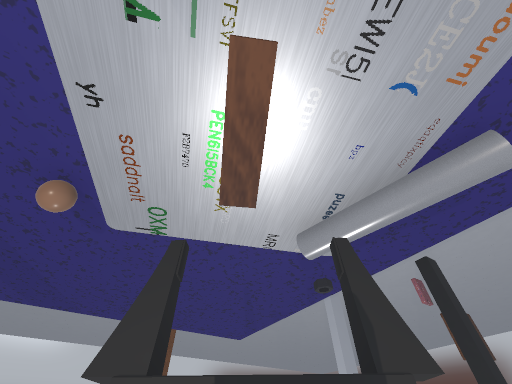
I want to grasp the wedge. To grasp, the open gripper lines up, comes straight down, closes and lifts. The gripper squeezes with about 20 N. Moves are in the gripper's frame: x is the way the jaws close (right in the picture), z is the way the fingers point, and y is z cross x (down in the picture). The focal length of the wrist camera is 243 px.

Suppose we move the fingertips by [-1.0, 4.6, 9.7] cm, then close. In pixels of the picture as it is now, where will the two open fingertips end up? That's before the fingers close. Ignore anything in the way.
[207, 186] and [289, 184]

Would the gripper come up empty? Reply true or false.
true
